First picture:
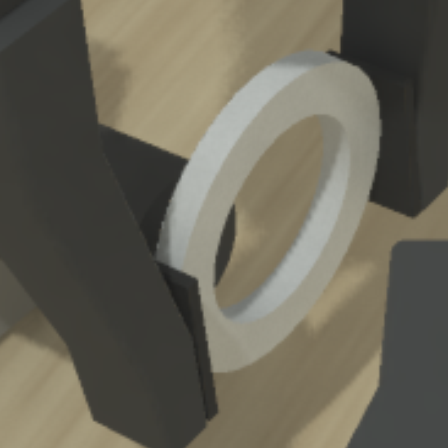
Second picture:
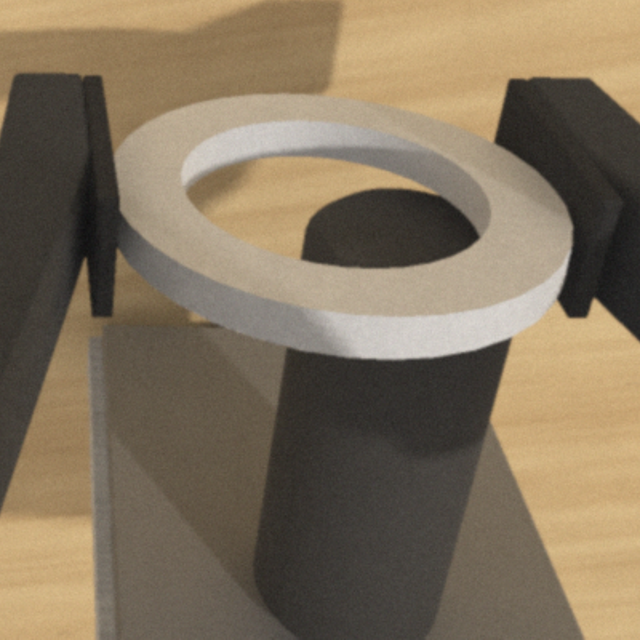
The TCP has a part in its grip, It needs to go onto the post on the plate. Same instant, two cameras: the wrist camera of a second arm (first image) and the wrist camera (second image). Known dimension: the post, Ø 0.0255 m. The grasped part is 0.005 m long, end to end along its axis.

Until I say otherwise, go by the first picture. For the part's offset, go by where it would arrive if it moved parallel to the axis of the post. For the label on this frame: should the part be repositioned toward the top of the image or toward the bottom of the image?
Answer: Bottom
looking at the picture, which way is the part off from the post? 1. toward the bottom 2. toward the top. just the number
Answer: 2
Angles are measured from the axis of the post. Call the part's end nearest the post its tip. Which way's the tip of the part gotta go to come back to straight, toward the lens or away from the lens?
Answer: Away
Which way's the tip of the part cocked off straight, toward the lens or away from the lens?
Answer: Toward
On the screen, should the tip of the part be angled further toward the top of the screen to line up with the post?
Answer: No
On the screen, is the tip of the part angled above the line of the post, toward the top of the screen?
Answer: Yes
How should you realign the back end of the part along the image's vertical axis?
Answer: Tilt it up
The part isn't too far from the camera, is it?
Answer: Yes, it is.
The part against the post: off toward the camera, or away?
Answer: away
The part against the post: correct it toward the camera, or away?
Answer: toward the camera
